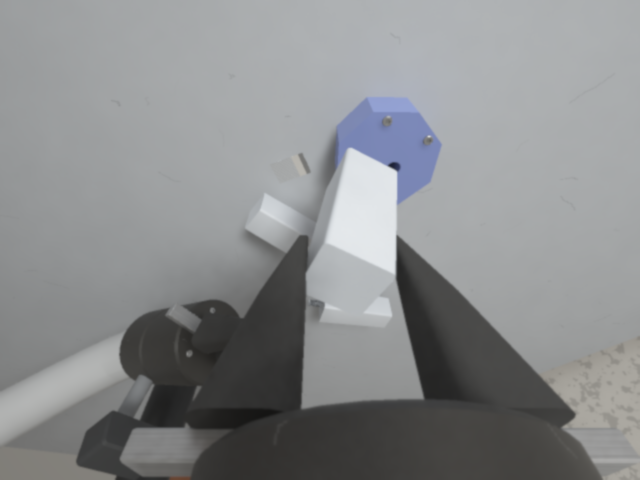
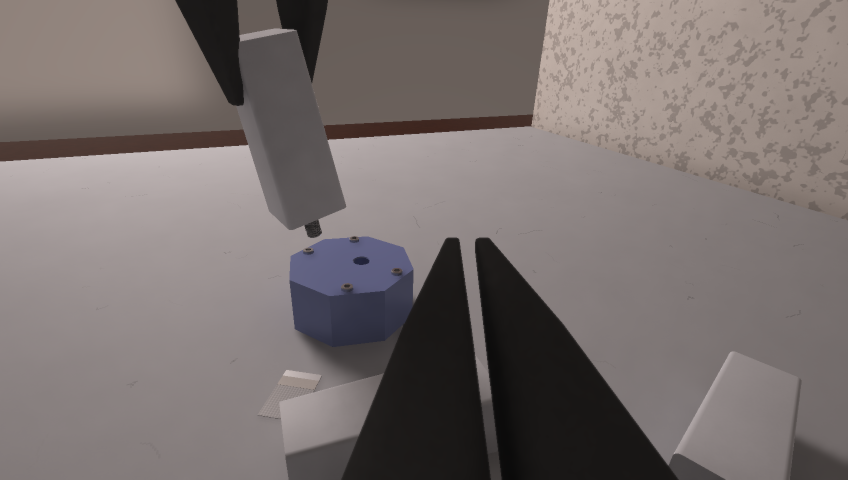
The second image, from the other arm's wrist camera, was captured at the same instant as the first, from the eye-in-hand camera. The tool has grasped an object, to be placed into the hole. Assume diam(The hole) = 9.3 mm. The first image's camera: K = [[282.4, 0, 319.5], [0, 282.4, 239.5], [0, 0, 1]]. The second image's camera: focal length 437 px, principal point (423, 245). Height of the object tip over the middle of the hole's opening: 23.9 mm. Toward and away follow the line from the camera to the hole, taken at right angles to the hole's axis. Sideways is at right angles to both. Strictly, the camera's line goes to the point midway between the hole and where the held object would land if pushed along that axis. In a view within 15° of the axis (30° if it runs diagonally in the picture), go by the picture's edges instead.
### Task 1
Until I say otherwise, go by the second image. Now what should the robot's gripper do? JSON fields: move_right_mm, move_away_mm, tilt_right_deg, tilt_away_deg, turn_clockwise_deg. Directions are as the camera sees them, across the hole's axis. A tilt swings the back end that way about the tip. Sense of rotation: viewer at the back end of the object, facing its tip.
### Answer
{"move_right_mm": 24.7, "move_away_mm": 12.5, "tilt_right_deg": 10, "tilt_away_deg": 5, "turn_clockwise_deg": 0}
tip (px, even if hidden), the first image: (361, 171)
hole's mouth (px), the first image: (393, 168)
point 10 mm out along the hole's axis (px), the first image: (396, 175)
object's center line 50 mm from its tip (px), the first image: (354, 214)
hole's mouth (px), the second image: (361, 260)
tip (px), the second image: (314, 234)
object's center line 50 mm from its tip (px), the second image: (287, 142)
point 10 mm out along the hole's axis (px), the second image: (361, 245)
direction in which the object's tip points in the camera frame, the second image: [0.12, 0.83, 0.54]
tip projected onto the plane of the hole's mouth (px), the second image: (317, 273)
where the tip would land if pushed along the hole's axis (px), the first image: (358, 154)
